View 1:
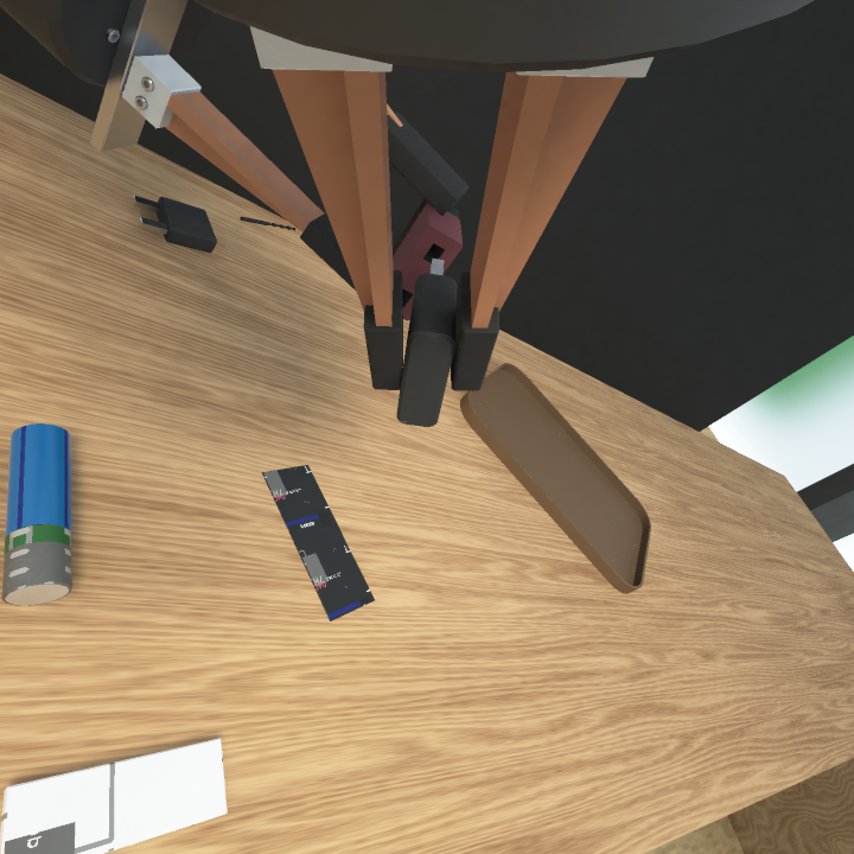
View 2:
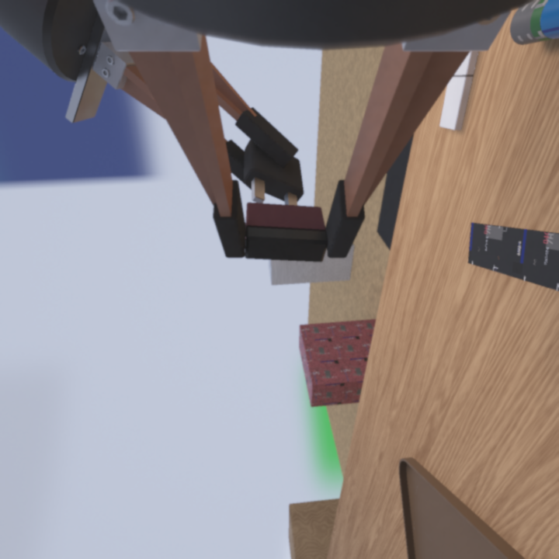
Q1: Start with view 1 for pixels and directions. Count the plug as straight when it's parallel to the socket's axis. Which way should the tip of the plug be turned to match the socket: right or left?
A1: Left
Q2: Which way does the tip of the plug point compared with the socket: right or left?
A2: Right
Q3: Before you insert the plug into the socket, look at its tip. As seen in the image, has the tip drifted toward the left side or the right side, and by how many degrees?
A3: The right side, 4 degrees
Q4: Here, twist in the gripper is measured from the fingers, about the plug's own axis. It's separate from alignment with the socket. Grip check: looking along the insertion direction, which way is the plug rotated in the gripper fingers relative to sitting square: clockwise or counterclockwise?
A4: Clockwise
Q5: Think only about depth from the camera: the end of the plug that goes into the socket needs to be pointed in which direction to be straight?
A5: Toward the camera
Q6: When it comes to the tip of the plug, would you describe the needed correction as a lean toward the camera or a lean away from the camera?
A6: Toward
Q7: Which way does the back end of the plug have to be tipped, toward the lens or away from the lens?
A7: Away from the lens
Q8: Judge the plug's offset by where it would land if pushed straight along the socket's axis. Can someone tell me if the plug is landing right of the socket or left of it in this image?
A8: It's landing right of it.
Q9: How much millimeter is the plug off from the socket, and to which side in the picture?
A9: 5.0 mm to the right
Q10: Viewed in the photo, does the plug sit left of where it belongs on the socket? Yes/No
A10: No
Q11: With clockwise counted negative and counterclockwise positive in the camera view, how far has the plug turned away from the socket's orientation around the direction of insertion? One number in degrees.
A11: +24°
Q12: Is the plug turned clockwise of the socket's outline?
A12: No.
